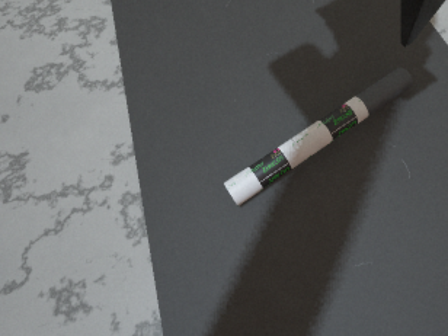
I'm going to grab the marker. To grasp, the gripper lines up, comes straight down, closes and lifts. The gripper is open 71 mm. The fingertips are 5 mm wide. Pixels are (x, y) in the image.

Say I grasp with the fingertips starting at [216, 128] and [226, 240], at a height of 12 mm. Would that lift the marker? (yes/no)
no
